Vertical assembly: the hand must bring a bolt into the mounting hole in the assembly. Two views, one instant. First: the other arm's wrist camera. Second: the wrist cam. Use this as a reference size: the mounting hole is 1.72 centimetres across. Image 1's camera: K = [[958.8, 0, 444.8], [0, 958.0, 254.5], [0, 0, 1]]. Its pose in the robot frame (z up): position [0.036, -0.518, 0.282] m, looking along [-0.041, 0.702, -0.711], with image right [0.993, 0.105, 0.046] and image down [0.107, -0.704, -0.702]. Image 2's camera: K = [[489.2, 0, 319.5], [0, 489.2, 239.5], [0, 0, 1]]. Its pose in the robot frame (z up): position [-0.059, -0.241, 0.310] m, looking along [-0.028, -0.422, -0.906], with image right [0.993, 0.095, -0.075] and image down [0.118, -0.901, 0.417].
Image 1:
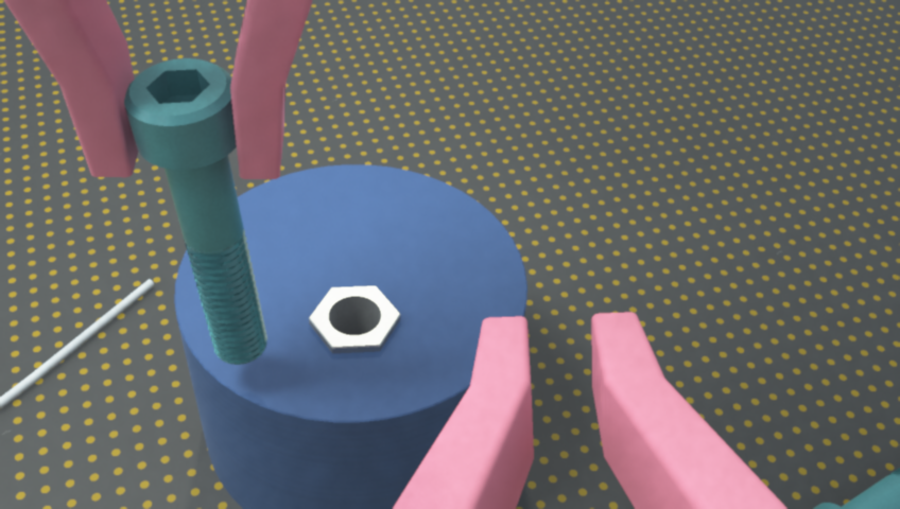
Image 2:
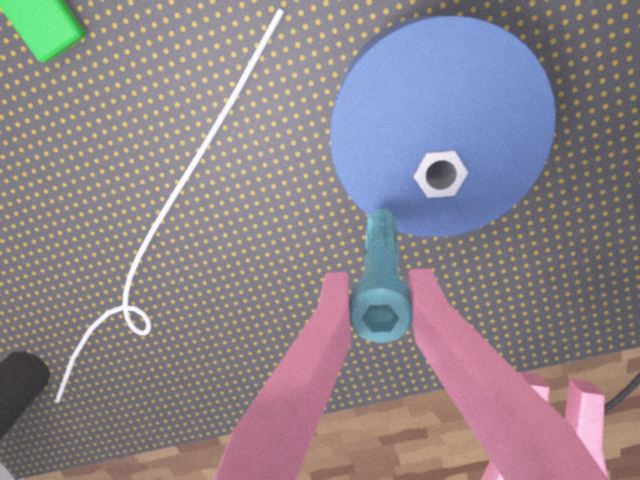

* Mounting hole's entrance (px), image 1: (354, 315)
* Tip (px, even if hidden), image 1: (241, 344)
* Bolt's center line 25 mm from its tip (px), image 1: (227, 288)
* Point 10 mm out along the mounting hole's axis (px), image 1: (354, 294)
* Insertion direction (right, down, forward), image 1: [-0.05, 0.70, 0.71]
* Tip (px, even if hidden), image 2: (381, 221)
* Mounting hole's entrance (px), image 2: (441, 175)
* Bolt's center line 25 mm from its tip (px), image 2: (381, 241)
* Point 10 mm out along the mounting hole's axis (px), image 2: (443, 180)
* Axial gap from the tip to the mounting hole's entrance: 12 mm
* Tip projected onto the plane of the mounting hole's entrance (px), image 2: (381, 213)
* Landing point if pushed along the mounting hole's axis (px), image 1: (245, 369)

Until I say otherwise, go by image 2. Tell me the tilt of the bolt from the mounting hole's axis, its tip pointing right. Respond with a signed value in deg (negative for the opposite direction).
+3

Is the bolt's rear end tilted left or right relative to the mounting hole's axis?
Left

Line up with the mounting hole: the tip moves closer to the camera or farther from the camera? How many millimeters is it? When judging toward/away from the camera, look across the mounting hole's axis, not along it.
12 mm closer

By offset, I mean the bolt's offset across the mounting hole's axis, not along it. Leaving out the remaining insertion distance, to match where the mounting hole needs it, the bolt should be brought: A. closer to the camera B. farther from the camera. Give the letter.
A

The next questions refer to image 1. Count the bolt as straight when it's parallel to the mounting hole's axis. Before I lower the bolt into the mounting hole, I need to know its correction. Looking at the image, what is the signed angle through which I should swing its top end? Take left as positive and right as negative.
-3°

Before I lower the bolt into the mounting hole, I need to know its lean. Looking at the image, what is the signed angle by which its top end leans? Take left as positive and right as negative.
3°

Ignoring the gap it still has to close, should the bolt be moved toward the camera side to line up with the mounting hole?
No

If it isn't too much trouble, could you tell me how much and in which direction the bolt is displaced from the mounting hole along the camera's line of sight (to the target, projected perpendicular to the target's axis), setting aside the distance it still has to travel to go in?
17 mm toward the camera
